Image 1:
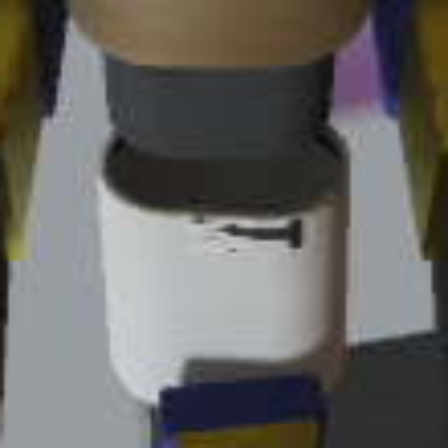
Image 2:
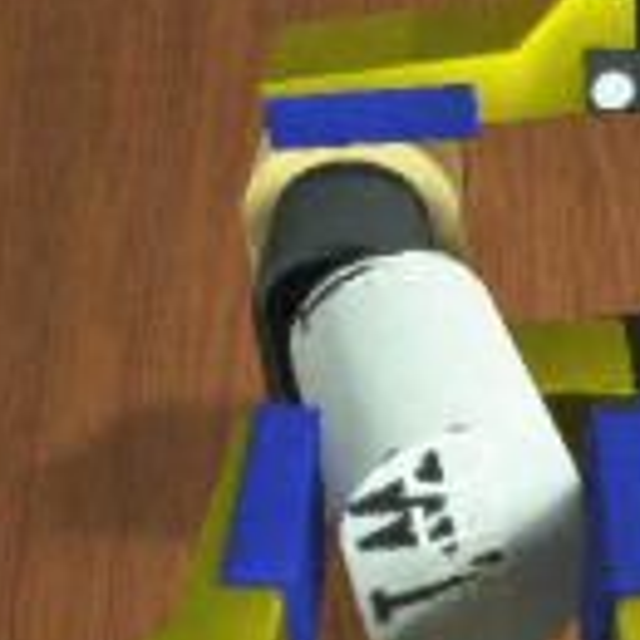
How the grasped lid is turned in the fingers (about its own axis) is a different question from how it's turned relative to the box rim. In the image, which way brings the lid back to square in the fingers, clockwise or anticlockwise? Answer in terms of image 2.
clockwise
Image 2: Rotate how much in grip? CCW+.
-10°
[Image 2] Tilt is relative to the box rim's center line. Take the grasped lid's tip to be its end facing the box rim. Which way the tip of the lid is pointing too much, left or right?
It points too much to the left.
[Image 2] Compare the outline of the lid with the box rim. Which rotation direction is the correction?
Clockwise
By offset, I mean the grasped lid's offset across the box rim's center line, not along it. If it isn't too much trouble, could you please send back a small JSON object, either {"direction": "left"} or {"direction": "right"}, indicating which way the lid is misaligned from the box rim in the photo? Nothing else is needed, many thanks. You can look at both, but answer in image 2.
{"direction": "right"}
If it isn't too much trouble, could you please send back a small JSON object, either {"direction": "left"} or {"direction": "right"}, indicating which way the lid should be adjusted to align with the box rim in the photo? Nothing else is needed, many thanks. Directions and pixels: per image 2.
{"direction": "left"}
